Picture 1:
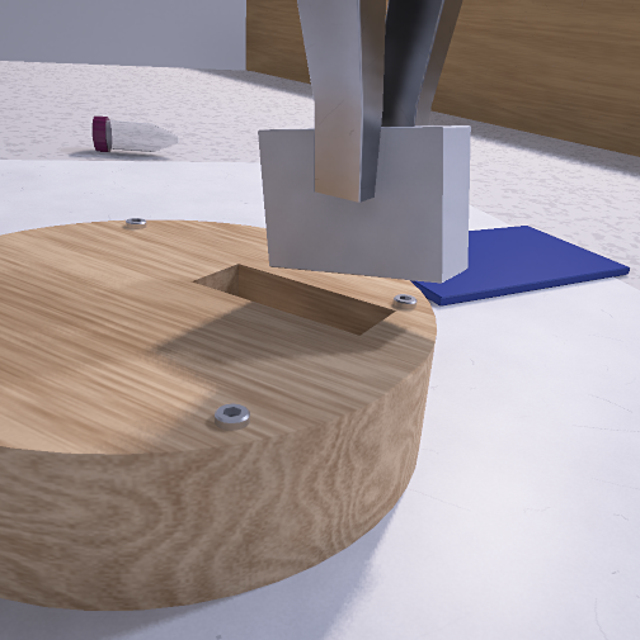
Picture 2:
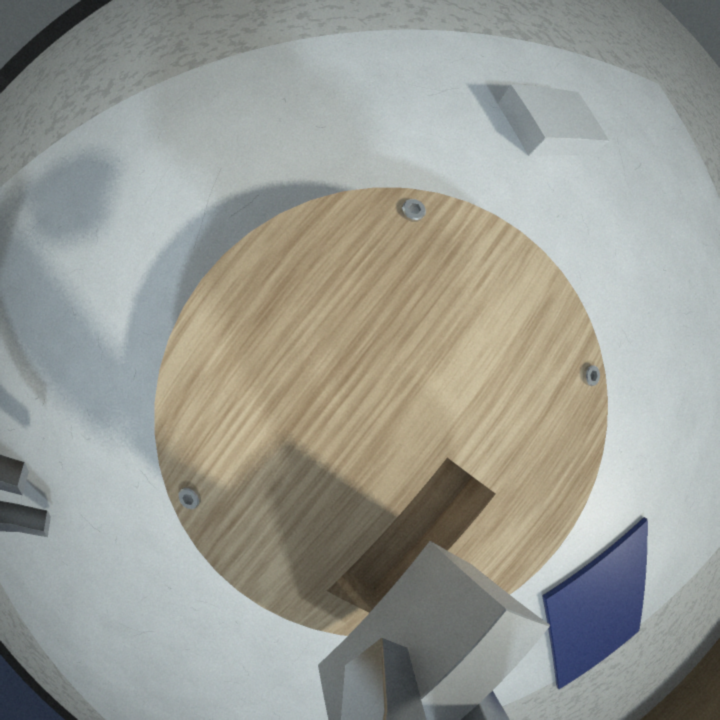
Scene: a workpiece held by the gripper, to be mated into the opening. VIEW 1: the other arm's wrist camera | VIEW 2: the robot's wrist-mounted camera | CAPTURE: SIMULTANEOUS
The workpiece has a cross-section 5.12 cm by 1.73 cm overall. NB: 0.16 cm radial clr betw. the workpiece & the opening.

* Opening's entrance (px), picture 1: [293, 296]
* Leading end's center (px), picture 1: [366, 268]
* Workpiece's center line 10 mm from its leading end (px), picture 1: [365, 230]
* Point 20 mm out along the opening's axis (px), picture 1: [295, 225]
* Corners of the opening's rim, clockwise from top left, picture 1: [191, 281], [238, 263], [396, 310], [359, 335]
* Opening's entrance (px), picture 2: [411, 548]
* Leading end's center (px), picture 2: [395, 619]
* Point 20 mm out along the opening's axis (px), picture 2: [428, 588]
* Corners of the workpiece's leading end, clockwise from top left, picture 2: [429, 540], [470, 563], [364, 679], [317, 664]
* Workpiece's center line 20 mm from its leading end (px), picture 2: [420, 664]
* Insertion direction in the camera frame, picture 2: [-0.06, 0.01, 1.00]
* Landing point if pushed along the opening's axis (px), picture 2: [389, 597]
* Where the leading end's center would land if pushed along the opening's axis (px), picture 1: [362, 305]

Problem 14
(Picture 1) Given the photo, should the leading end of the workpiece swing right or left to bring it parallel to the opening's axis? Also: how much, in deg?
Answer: 7 deg left

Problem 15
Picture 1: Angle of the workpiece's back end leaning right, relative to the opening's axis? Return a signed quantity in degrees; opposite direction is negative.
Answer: -7

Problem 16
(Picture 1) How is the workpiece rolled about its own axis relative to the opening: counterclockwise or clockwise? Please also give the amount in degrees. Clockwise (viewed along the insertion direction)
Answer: 0 deg

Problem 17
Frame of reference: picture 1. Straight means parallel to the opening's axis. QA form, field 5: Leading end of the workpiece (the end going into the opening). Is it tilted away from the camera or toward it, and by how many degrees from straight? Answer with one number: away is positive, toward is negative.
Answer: -8°

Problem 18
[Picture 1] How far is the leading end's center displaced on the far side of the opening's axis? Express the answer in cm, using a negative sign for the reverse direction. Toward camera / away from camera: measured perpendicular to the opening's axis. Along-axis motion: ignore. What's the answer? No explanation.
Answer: -0.32

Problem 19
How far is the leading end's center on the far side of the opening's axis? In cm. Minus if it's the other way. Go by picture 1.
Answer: -0.32

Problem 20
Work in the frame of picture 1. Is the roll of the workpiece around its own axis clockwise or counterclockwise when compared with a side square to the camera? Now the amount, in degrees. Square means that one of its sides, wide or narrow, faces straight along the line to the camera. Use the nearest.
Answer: 29 deg clockwise

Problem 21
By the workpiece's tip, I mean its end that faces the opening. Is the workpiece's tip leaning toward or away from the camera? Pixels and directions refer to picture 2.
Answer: It's leaning away from the camera.

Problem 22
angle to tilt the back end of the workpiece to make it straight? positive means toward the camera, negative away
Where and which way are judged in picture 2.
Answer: -3°
